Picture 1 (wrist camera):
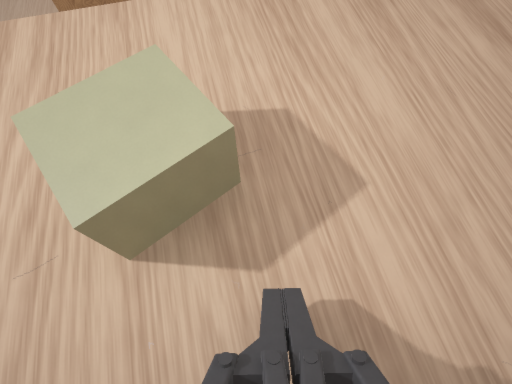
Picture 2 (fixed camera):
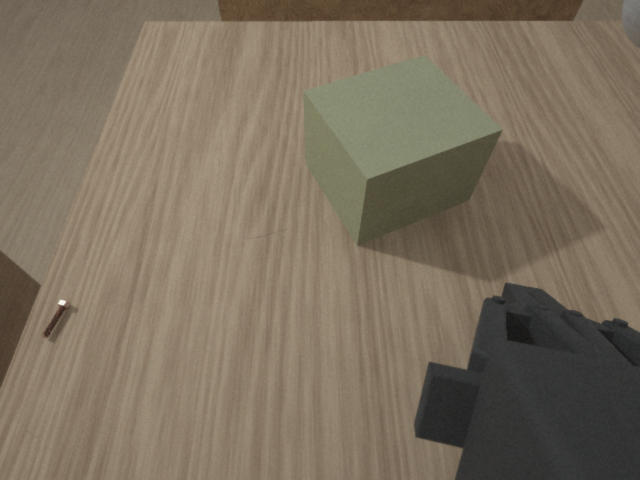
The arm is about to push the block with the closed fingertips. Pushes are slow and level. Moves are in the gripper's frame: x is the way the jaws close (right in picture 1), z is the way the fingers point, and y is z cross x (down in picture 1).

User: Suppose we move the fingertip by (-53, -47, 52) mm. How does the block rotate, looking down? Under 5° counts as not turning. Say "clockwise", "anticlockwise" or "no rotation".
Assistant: anticlockwise

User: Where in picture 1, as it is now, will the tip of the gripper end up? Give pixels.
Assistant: (175, 162)

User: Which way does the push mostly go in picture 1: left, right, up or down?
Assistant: up

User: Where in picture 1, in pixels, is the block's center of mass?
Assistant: (142, 154)
